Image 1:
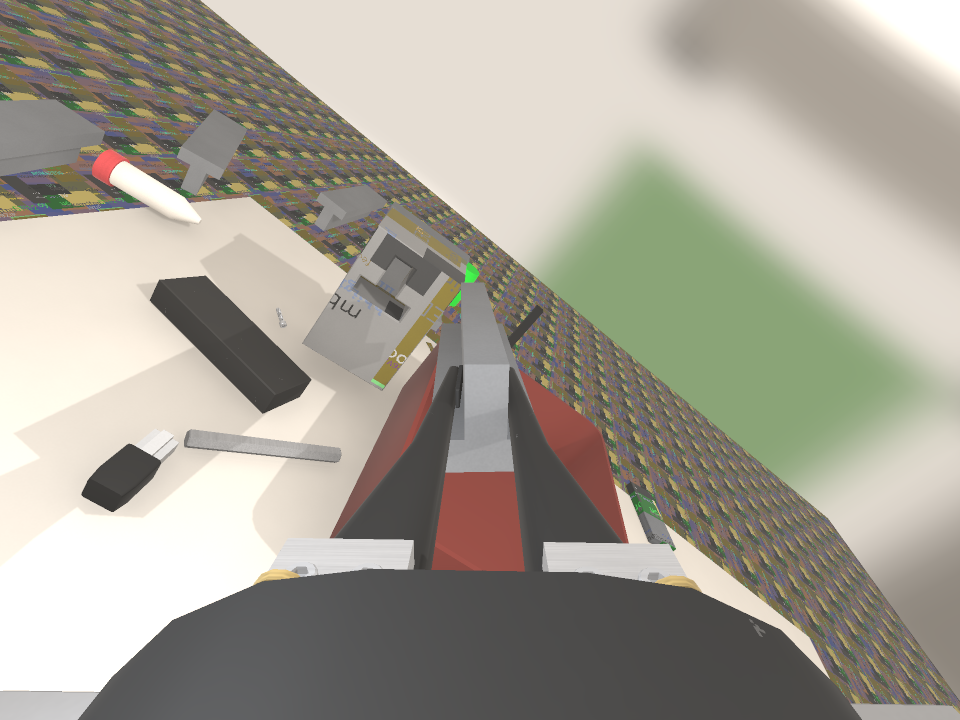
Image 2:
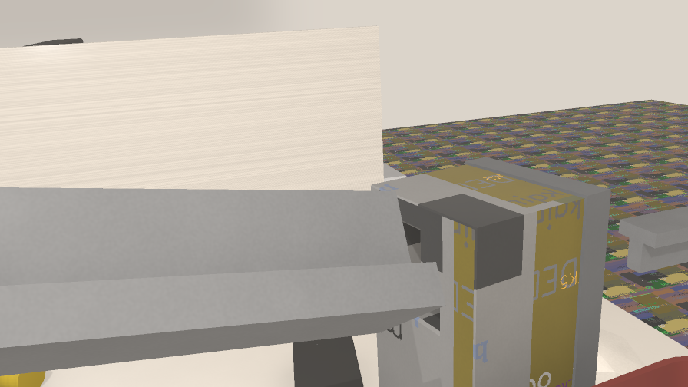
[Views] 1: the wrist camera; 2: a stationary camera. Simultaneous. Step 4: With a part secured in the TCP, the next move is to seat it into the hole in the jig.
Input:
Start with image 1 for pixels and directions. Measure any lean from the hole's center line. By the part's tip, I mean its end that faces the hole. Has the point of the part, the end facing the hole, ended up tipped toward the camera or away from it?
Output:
Away from it

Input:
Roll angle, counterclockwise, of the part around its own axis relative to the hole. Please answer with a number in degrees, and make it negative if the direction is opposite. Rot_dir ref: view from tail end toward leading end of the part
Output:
+36

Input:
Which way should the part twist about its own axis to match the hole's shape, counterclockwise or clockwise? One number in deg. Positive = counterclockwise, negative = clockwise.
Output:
-36

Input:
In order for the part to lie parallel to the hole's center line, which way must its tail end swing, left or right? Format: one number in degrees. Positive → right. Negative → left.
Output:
0

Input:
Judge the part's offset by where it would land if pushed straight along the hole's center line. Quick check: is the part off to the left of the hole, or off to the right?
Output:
It's off to the right.
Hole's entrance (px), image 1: [389, 285]
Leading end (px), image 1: [472, 312]
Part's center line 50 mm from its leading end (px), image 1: [475, 339]
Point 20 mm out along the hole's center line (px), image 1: [383, 298]
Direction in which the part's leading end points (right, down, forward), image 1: [-0.05, -0.31, 0.95]
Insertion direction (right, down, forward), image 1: [0.01, -0.48, 0.88]
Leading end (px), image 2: [396, 257]
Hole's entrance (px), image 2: [408, 270]
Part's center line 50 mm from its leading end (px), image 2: [196, 267]
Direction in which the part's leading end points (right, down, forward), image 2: [0.89, 0.01, 0.45]
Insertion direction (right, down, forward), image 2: [0.87, -0.18, 0.46]
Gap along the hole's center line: 31 mm
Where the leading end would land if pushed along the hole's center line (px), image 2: [490, 231]
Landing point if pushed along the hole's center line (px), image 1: [473, 290]
